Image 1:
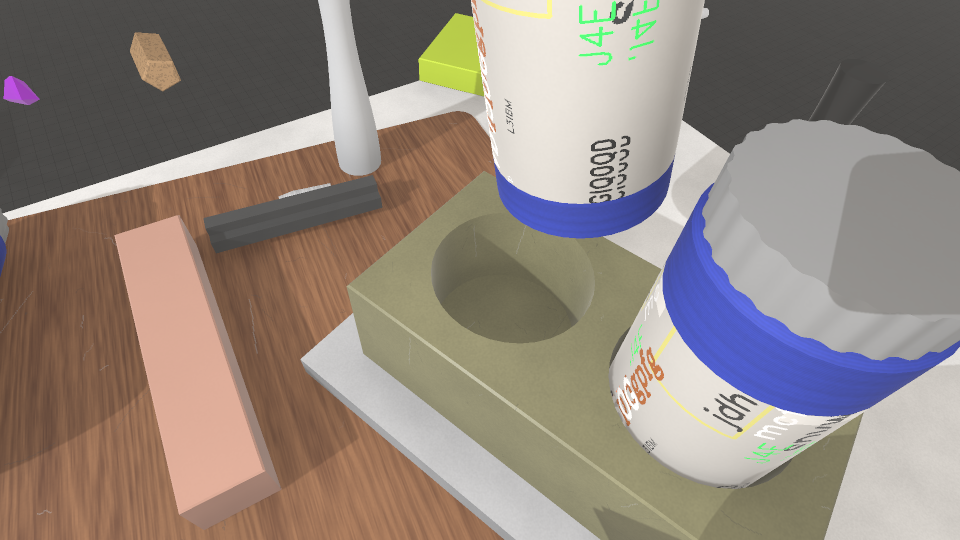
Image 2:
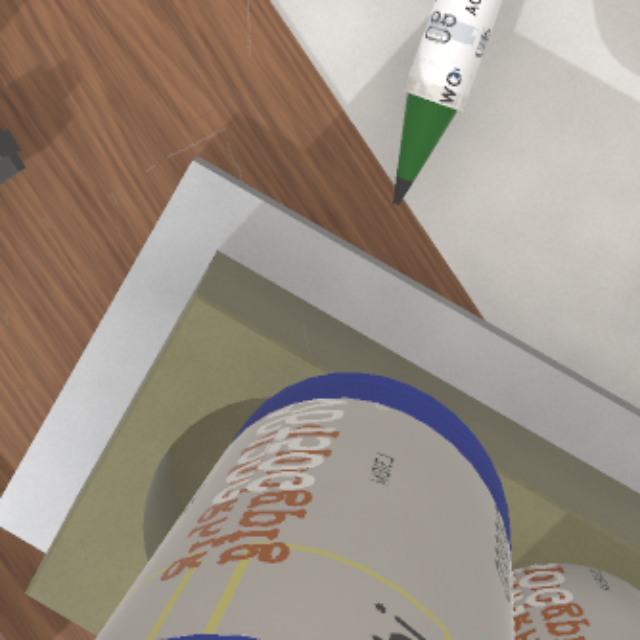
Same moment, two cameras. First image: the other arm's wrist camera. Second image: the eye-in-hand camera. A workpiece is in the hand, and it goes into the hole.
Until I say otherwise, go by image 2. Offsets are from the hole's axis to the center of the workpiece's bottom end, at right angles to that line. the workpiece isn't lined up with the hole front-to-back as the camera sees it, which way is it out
forward, toward the camera
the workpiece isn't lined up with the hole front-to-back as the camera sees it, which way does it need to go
back, away from the camera
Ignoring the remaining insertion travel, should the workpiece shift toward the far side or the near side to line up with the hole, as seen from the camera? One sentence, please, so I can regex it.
It should shift toward the far side.
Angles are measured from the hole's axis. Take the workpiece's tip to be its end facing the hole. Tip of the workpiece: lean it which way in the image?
Left
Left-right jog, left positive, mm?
16.8 mm
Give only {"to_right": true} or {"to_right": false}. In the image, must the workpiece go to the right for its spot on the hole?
{"to_right": false}
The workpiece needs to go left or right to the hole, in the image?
Left
